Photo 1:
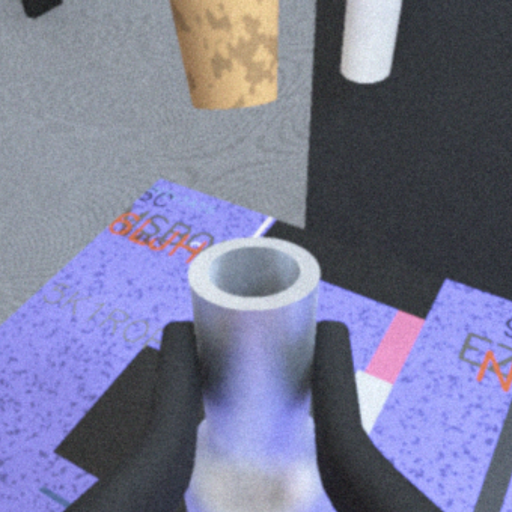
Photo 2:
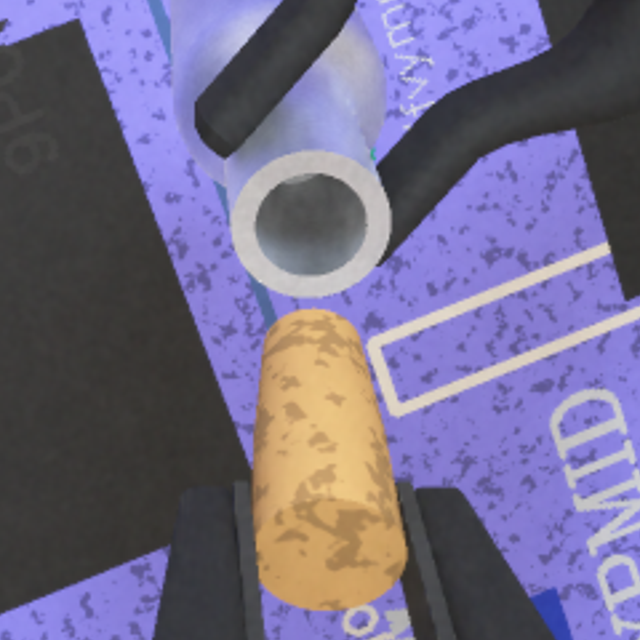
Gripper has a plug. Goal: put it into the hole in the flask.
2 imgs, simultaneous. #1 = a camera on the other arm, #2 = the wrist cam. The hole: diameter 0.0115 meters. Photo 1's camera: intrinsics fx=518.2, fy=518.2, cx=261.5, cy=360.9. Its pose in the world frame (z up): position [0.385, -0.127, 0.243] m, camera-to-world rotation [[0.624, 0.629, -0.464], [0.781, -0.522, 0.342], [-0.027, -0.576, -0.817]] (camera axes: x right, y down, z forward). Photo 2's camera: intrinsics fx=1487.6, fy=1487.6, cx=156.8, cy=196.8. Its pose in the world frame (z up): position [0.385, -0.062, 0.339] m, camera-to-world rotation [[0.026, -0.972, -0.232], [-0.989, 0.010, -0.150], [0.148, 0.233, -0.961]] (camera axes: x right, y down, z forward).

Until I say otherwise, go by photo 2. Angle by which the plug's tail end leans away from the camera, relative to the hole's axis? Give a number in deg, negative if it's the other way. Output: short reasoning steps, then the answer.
If it were straight, the plug would be seen about 28° from end-on
It's seen about 37° from end-on
Its tail end leans 37 - 28 = 9° further from the camera, so its tip points nearer to the camera
Answer: 9
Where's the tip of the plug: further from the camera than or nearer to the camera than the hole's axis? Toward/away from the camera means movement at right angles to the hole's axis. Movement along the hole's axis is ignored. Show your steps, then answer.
Photo 2: tip at (311, 348), hole at (311, 225)
Photo 1: tip at (234, 101), hole at (254, 270)
Let g be the gap along the axis, d the offset away from photo 2's camera, and s the offset to the right in photo 2
s ≈ -2.5 mm
In photo 2 it looks 11.0 mm out along the axis: 0.4 g + 0.91 d + 0.02 s = 11.0
In photo 1 it looks 17.7 mm out along the axis: 0.84 g + 0.33 d - 0.43 s = 17.7
Solving: g = 18.2 mm, d = 4.2 mm
Answer: Further
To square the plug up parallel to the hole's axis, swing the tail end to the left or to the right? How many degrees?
Right, 4°
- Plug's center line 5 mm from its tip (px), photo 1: (229, 46)
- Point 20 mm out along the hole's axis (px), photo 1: (250, 96)
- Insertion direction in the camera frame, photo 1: [0.01, 0.73, 0.68]
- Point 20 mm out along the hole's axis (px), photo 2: (332, 313)
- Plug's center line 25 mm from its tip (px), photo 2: (327, 544)
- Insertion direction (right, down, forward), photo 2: [0.00, -0.38, 0.93]
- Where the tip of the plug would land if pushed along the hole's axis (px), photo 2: (294, 265)
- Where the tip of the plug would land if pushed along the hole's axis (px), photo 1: (241, 252)
